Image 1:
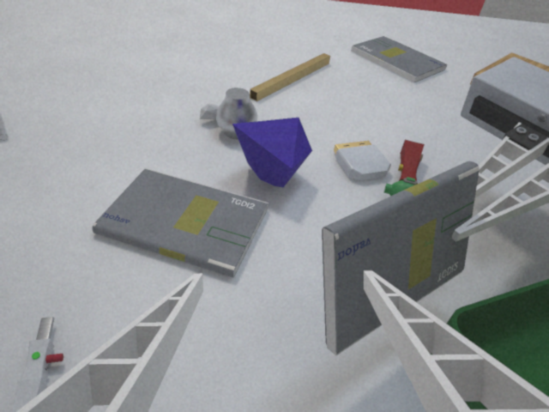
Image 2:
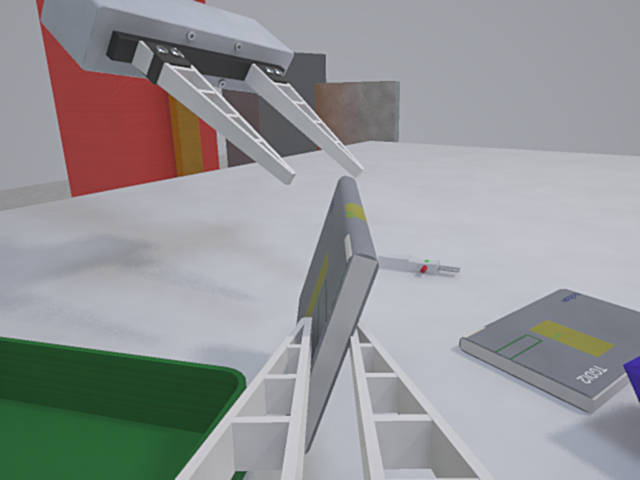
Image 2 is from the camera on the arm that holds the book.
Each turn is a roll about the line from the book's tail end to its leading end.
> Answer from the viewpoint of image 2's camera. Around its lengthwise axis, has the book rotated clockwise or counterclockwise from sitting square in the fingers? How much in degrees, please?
Clockwise, 19°
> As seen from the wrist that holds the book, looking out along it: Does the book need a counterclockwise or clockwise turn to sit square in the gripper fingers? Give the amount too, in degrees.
Counterclockwise, 19°
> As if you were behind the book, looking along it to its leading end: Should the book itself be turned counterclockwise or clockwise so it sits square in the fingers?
Counterclockwise
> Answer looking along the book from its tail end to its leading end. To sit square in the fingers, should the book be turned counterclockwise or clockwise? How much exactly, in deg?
Counterclockwise, 19°
